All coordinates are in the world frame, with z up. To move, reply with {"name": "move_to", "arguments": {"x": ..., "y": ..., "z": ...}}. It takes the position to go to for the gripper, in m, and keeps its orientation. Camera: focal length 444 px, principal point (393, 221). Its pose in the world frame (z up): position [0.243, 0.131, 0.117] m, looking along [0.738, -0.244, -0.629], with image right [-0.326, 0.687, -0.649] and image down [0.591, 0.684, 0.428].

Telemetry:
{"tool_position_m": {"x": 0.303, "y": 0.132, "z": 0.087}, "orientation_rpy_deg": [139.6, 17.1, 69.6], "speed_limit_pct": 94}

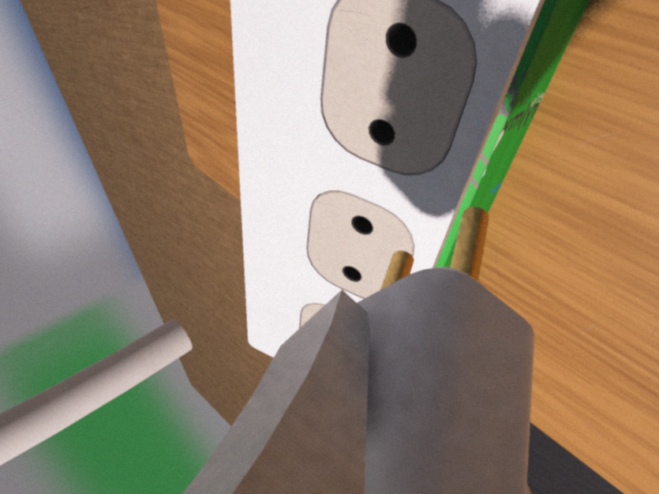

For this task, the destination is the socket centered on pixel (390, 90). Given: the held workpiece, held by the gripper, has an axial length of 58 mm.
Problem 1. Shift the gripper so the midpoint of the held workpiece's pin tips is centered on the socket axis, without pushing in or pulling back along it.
{"name": "move_to", "arguments": {"x": 0.291, "y": 0.112, "z": 0.093}}
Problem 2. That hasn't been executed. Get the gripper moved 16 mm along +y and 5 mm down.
{"name": "move_to", "arguments": {"x": 0.303, "y": 0.148, "z": 0.082}}
